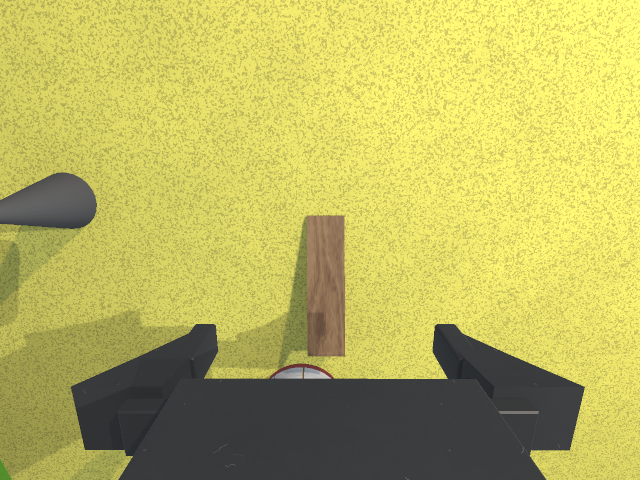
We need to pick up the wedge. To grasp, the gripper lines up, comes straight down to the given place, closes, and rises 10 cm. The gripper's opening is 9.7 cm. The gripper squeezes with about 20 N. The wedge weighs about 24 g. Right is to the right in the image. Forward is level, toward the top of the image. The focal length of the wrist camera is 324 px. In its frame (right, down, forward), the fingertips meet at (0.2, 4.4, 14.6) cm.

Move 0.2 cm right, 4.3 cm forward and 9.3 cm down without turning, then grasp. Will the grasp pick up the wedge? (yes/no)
no

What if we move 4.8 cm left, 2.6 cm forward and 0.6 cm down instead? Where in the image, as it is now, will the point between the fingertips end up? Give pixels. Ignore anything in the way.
(218, 280)

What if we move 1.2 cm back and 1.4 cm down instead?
(325, 344)

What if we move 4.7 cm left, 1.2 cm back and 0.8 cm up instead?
(217, 373)

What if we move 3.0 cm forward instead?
(325, 276)

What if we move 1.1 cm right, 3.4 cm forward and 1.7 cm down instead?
(348, 255)

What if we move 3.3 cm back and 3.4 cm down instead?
(324, 357)

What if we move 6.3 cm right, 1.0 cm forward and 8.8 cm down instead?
(412, 257)

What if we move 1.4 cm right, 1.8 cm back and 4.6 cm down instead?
(347, 324)
